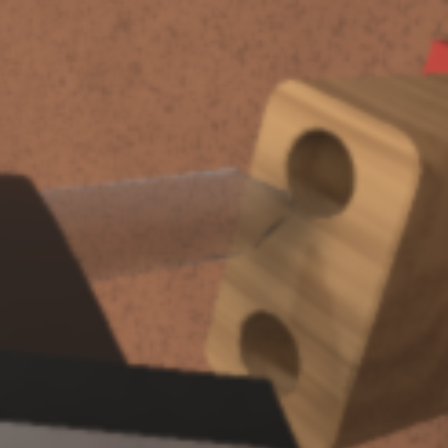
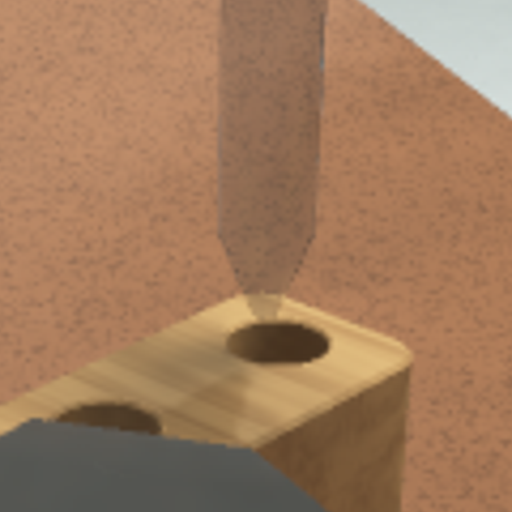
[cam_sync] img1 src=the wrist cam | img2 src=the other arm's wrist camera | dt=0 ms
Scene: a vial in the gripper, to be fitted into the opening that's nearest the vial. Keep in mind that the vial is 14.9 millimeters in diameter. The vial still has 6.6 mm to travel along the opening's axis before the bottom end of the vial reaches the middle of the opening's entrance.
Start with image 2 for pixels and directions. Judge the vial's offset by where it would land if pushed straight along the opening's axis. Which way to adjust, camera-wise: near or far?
Far.
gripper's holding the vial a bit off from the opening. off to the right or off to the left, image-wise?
to the left
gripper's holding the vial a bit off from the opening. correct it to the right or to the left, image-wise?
to the right
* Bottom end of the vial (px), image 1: [288, 204]
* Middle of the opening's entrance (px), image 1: [317, 174]
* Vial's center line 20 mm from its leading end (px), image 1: [204, 216]
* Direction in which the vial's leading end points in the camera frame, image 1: [0.84, -0.06, 0.54]
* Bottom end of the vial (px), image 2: [263, 313]
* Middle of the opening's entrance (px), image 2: [278, 341]
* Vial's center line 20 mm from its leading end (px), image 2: [267, 189]
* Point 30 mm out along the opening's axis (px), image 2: [284, 157]
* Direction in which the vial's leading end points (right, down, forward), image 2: [-0.02, 0.82, 0.57]
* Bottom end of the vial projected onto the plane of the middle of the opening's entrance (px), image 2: [262, 352]
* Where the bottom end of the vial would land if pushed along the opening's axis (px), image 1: [314, 200]
